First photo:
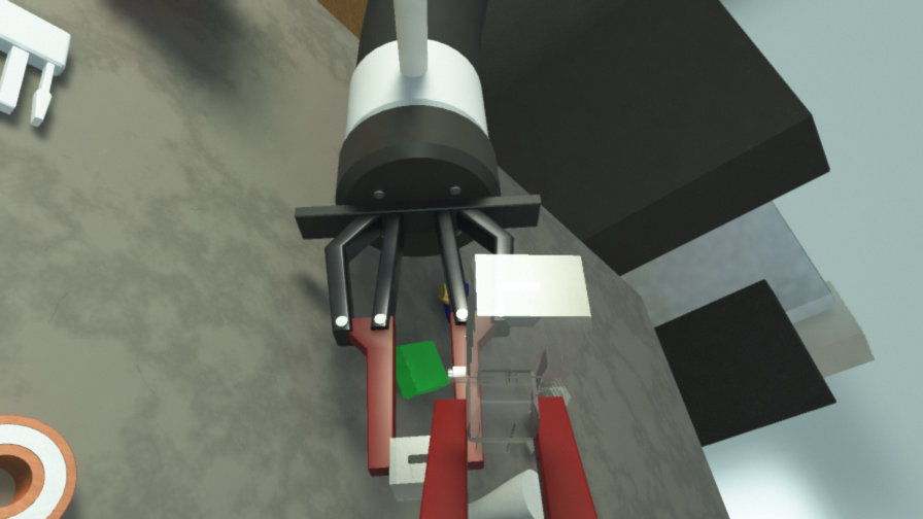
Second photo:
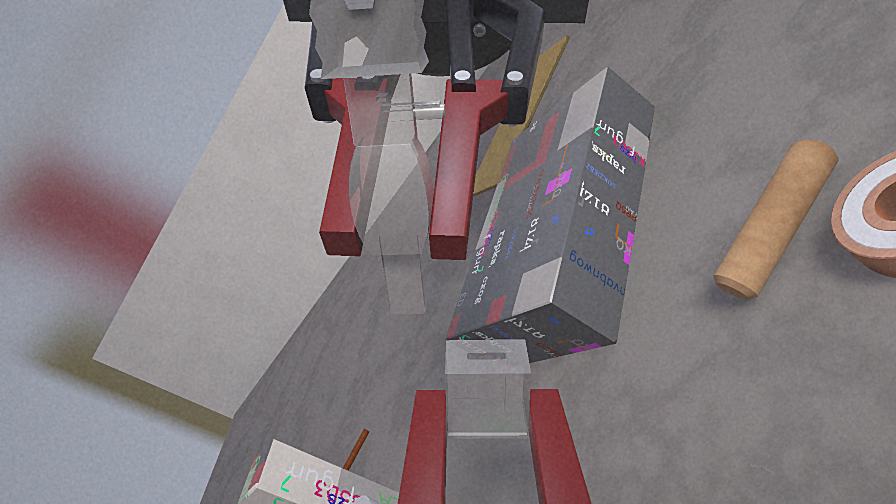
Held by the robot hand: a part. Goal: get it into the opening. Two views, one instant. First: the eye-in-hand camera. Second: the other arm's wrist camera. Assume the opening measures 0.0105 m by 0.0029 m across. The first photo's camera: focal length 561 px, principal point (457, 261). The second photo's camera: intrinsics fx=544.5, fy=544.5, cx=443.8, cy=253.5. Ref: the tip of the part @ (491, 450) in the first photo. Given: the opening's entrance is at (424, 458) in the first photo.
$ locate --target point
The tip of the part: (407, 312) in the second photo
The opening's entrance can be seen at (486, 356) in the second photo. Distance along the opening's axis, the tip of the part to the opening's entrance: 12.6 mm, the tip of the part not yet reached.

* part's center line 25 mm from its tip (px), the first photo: (498, 420)
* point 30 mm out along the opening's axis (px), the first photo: (417, 426)
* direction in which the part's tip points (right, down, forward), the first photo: [-0.03, 0.60, 0.80]
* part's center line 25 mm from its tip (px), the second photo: (397, 227)
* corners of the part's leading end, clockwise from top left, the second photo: (391, 310), (425, 310), (424, 313), (390, 314)
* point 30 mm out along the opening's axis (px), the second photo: (487, 257)
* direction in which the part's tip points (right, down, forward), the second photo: [0.07, 0.88, 0.47]
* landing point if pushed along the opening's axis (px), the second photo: (410, 350)
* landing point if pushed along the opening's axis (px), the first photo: (489, 463)
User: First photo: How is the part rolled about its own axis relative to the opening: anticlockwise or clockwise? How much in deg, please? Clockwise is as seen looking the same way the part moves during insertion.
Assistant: 3° clockwise
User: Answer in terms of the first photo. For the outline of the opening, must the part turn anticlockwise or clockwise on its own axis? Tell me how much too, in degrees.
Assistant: 3° anticlockwise
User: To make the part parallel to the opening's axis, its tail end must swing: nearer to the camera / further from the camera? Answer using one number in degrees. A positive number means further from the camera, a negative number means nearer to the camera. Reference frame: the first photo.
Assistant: -1
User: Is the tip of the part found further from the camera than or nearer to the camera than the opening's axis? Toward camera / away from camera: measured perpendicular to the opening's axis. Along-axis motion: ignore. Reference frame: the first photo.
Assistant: nearer
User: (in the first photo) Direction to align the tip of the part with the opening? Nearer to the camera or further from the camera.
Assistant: further
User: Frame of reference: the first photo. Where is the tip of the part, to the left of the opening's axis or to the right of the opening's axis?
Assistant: right
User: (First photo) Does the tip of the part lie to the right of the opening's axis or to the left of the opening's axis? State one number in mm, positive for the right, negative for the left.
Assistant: 20.8
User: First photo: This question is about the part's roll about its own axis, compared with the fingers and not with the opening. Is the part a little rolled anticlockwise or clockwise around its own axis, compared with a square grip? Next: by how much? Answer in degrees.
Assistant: 0°
